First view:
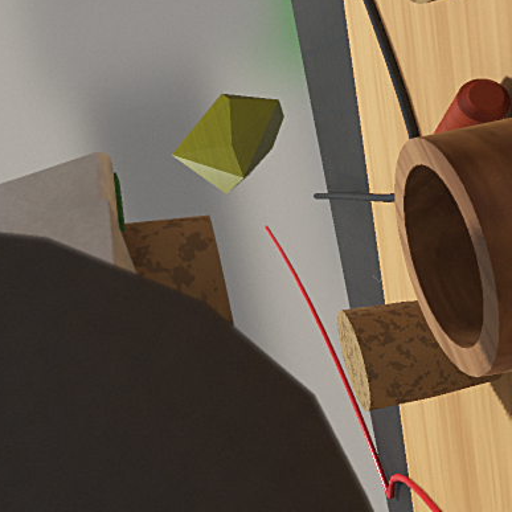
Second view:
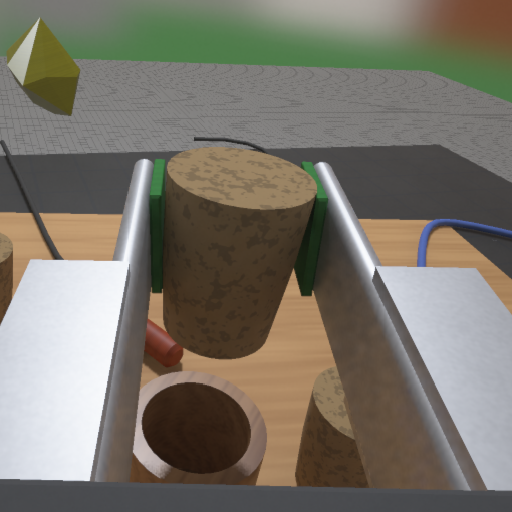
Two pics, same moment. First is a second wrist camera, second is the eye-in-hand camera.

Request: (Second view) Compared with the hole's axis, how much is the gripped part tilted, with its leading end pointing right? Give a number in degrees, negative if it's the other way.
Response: 0
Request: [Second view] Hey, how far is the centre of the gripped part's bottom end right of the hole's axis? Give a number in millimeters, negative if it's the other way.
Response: 0
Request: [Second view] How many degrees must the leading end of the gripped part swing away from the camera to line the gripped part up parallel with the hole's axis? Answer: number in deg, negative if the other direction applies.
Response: 1
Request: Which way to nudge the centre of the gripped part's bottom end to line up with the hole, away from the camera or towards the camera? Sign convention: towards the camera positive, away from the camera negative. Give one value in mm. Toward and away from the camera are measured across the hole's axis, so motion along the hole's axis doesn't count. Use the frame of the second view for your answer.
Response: 1
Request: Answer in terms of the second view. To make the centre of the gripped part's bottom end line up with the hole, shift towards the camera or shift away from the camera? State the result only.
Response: towards
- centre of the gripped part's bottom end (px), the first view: [224, 289]
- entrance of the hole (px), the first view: [439, 255]
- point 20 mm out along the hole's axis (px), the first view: [307, 280]
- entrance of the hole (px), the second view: [196, 424]
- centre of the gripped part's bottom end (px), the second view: [215, 322]
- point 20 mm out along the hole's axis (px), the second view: [206, 366]
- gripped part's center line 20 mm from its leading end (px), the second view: [228, 248]
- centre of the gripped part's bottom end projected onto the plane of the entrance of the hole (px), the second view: [197, 420]
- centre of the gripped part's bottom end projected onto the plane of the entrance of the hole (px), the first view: [435, 249]
